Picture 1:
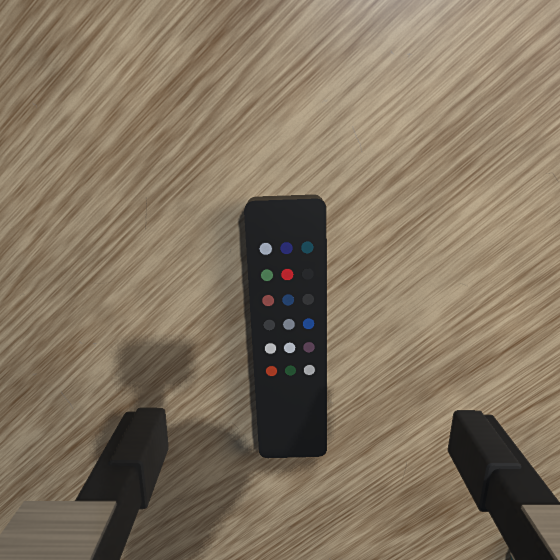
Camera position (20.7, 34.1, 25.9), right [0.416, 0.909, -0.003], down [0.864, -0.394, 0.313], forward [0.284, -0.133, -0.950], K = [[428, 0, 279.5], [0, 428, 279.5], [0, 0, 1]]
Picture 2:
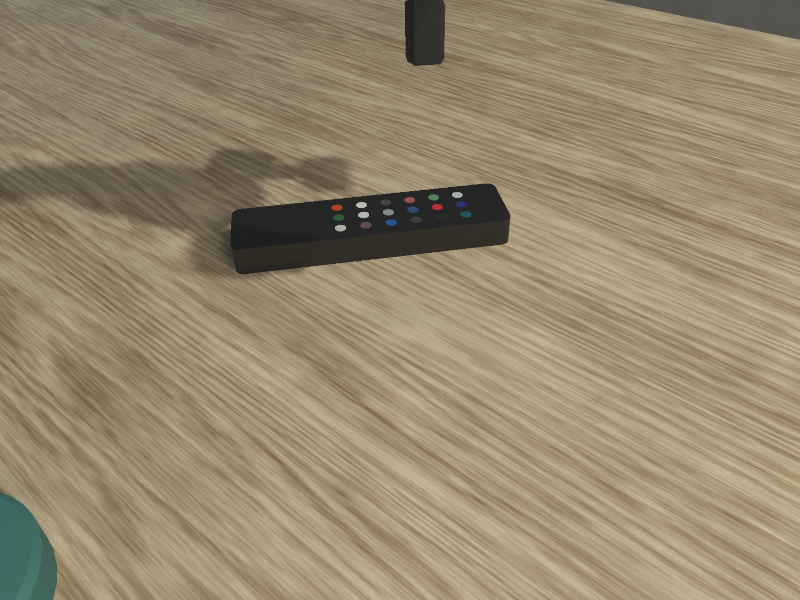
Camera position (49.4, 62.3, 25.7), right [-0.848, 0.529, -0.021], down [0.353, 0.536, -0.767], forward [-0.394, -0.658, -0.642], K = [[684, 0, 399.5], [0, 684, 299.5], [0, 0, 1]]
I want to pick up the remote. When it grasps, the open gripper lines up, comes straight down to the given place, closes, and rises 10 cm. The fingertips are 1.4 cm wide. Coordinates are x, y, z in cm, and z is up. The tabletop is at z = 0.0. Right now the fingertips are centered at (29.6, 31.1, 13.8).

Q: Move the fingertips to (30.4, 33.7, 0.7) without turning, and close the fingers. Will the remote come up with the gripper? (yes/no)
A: no

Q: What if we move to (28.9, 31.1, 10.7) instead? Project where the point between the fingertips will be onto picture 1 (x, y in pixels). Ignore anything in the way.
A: (297, 368)

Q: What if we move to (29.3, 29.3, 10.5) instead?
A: (261, 390)

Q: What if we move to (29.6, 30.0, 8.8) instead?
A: (279, 367)

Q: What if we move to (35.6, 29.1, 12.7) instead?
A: (322, 543)

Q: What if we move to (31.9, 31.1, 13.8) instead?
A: (334, 480)

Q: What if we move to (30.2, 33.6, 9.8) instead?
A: (364, 360)

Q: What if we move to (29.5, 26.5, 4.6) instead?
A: (223, 350)
